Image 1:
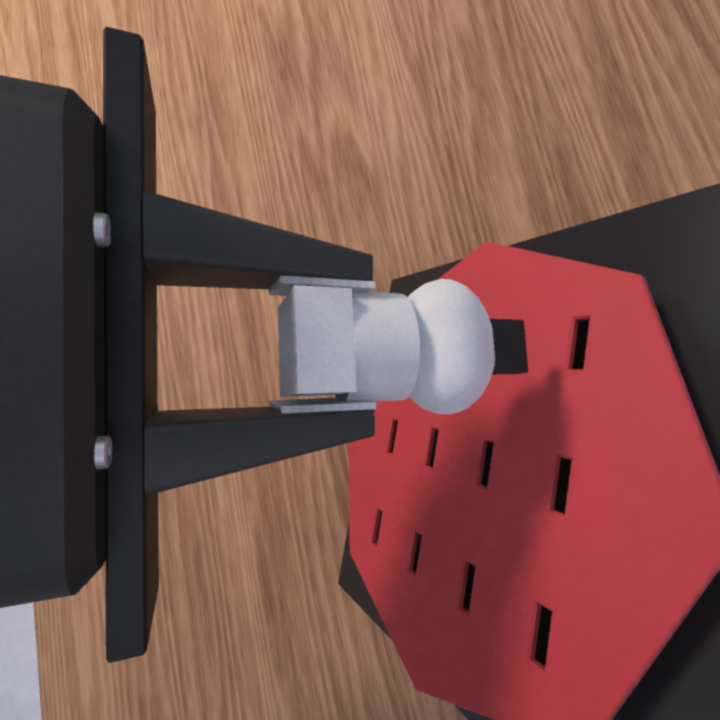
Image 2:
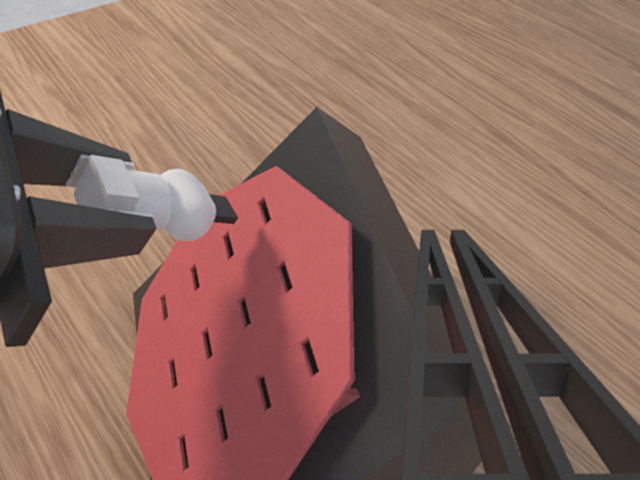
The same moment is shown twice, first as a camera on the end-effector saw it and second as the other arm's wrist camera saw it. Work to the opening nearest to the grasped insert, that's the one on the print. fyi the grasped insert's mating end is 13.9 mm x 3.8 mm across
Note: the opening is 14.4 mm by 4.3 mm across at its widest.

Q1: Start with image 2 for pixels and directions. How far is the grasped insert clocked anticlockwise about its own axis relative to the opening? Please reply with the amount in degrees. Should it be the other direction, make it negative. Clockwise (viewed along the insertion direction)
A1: 6

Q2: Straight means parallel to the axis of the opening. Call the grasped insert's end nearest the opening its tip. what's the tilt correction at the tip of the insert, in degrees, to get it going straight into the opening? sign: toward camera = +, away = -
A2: +5°

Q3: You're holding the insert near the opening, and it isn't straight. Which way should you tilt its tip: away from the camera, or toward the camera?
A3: toward

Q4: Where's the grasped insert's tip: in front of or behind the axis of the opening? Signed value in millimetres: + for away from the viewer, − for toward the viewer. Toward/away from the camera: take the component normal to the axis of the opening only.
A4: -2.0

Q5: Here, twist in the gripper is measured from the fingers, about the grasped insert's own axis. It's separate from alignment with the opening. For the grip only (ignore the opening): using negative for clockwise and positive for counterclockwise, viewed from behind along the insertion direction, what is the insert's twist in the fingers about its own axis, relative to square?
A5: 6°

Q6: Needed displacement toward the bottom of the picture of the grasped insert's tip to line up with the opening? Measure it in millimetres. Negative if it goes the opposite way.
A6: -5.8

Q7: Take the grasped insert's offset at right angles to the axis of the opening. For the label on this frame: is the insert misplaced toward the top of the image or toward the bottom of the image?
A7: Bottom

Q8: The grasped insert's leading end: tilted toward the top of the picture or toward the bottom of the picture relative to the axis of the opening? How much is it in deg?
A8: 14 deg up

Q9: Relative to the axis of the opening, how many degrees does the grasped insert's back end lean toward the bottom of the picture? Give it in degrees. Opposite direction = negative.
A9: 14

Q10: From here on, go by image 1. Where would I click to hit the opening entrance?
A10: [577, 343]

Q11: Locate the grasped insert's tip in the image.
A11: [521, 347]

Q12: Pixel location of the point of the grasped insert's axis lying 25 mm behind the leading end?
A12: [438, 346]

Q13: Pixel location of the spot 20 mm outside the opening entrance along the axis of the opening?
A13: [529, 325]

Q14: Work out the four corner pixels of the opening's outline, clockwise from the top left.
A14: [573, 318], [588, 317], [581, 369], [567, 368]

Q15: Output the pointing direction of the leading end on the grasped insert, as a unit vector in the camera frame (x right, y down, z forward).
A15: [0.93, -0.01, 0.36]

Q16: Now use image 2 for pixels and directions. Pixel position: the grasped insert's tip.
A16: [230, 210]

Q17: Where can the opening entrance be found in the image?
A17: [263, 210]

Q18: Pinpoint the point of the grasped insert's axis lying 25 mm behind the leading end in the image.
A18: [180, 204]

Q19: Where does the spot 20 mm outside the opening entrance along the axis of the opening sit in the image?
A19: [229, 195]

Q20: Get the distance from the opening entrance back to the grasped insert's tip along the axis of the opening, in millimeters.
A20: 17.7

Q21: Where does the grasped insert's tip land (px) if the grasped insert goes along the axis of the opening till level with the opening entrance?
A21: [260, 223]

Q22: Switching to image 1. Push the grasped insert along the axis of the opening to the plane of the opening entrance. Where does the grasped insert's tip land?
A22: [563, 360]
